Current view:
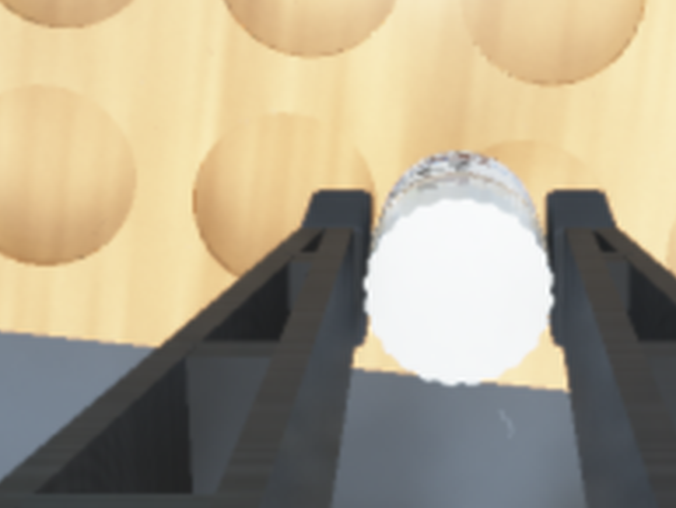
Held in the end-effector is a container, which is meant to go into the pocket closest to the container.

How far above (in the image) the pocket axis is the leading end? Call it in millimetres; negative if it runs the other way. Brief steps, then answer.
Leading end at (458, 225), pocket at (522, 229)
Gap along the axis ≈ 7.9 mm
Pushed straight in, it lands at (457, 212)
Its miss has a component of 17.3 px toward the top of the picture
Scale that way ≈ 6.39 px/mm
Offset = 17.3 / 6.39 = 2.7 mm
So: 2.7
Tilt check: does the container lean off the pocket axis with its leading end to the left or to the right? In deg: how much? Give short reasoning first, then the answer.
Leading end at (458, 225)
30 mm back along its center line: (458, 269)
If it were straight, that would be at (466, 284)
The difference has a component of 7.3 px to the left
At about 8.1 px/mm, that's 7.3 / 8.1 = 0.9 mm
Its back end leans asin(0.9 / 30) = 2° that way, so its leading end points to the right
So: 2° right
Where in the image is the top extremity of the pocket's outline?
(523, 140)
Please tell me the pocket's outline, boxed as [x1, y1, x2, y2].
[431, 140, 612, 317]
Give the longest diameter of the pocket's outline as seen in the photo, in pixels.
182
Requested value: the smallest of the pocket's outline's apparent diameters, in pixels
175
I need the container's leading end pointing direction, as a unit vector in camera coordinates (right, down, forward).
[0.00, -0.08, 1.00]
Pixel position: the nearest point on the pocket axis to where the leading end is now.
(526, 243)
